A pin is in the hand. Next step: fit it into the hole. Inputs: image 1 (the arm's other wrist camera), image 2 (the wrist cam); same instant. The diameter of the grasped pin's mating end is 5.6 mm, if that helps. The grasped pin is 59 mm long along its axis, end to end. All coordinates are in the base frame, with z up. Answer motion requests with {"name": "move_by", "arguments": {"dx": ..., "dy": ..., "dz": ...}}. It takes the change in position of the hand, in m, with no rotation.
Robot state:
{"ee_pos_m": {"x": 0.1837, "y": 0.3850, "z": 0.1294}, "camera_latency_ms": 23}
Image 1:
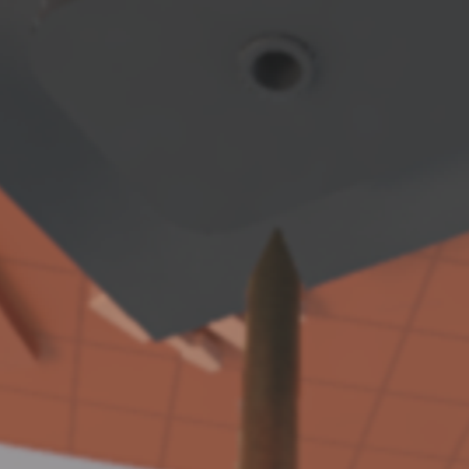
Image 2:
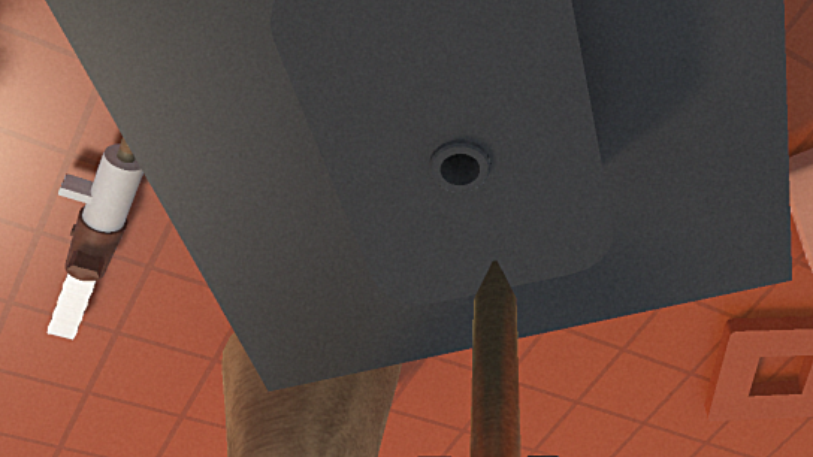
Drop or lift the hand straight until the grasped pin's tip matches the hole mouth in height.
{"name": "move_by", "arguments": {"dx": 0.0000, "dy": 0.0000, "dz": -0.0229}}
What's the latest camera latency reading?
23 ms
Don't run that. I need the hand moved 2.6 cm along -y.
{"name": "move_by", "arguments": {"dx": 0.0000, "dy": -0.0260, "dz": 0.0000}}
